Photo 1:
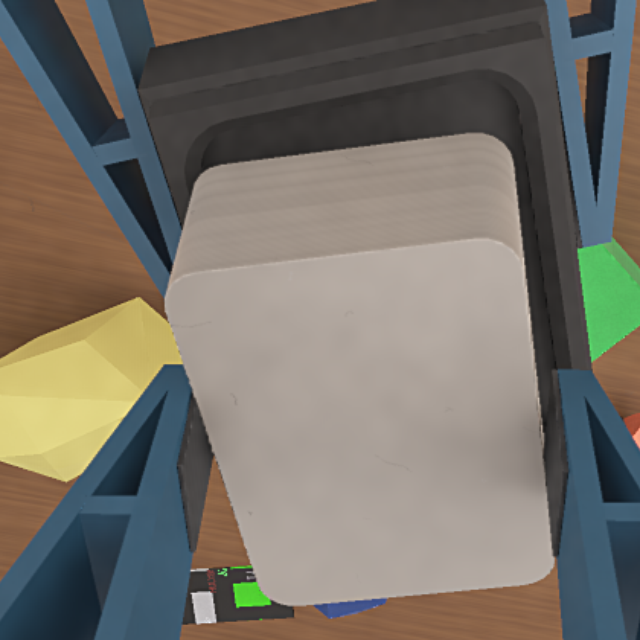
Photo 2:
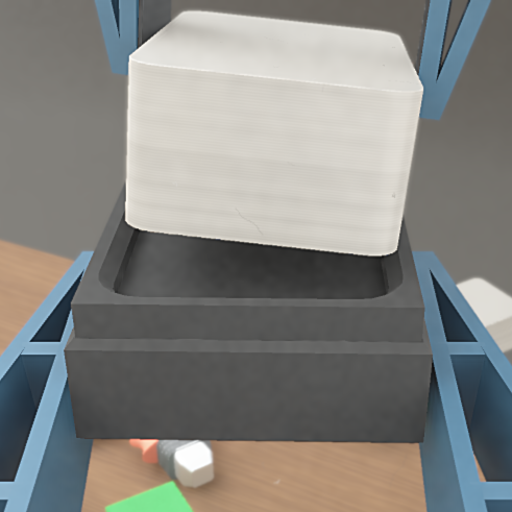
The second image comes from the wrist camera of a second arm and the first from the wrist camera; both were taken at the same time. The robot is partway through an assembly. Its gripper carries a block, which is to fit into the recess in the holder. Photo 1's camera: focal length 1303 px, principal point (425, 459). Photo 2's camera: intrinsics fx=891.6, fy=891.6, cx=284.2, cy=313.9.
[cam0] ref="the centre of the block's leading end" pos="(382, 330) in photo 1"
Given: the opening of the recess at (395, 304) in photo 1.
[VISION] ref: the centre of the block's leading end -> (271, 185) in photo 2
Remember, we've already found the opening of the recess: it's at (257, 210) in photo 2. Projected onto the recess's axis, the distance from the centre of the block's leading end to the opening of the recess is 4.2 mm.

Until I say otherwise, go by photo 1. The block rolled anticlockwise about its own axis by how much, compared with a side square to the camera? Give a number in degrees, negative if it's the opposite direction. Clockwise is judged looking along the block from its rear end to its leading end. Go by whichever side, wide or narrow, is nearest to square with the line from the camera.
11.6
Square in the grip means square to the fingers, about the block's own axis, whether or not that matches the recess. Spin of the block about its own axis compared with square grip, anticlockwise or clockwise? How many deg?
9.0 degrees anticlockwise
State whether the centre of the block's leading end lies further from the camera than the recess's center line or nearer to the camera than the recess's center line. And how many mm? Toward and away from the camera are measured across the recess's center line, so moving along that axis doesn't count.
1.4 mm further
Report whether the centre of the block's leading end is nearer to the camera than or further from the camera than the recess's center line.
further
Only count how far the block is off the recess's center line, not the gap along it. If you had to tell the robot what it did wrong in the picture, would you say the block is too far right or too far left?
I'd say it's too far left.
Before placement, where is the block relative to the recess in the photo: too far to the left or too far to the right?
It's too far to the left.
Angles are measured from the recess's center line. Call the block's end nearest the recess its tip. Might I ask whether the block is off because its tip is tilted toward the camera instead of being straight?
Yes
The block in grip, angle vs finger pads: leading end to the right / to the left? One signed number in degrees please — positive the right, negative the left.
0.0
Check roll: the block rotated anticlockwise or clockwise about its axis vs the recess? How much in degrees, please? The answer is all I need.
2.0 degrees clockwise
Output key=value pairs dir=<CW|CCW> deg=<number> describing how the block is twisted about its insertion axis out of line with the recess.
dir=CW deg=2.0
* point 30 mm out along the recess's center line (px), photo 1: (409, 429)
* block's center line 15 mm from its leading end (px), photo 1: (378, 401)
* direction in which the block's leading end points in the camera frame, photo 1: [0.00, -0.67, 0.74]
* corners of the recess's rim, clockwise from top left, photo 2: (159, 151), (368, 153), (392, 293), (105, 289)
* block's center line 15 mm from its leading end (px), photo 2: (279, 97)
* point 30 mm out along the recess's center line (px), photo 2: (255, 32)
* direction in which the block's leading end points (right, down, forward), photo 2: [-0.10, 0.90, 0.43]
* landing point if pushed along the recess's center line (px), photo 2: (271, 208)
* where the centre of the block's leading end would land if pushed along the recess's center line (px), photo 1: (380, 315)
